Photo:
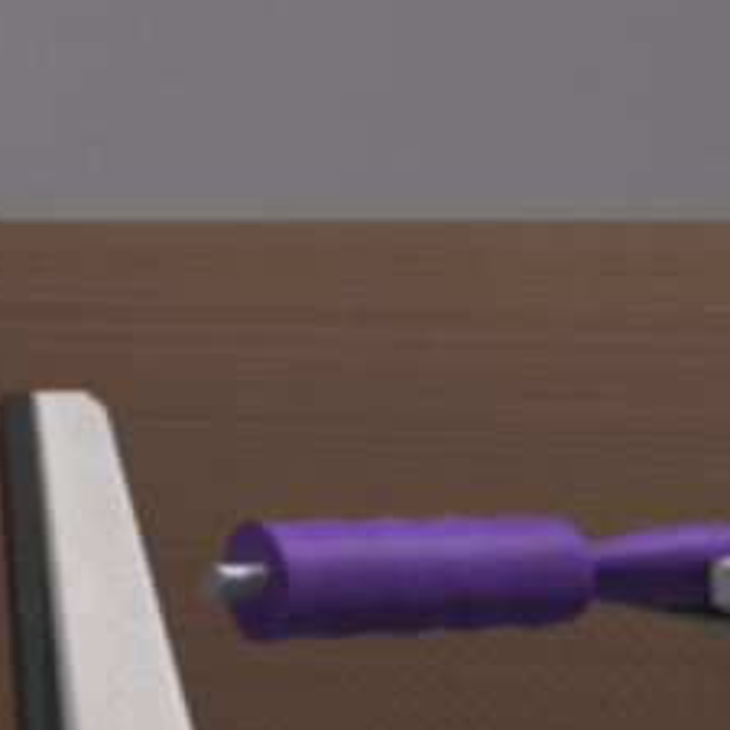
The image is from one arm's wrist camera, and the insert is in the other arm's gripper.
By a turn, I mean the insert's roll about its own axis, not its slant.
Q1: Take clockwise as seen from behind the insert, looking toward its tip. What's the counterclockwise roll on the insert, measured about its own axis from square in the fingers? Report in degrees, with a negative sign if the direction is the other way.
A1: -22
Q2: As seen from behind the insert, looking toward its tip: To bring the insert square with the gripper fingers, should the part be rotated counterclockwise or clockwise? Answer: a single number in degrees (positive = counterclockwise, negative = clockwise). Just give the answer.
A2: 22
